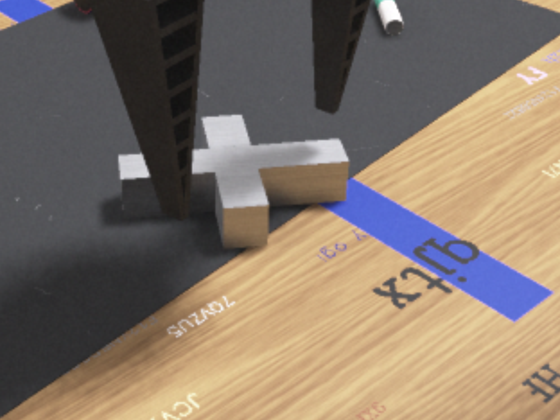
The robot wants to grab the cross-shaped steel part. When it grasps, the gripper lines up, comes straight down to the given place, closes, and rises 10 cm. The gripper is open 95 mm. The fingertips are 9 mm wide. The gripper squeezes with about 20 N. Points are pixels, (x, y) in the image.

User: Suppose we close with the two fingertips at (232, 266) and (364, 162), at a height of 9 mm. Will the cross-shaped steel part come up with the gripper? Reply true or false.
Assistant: false
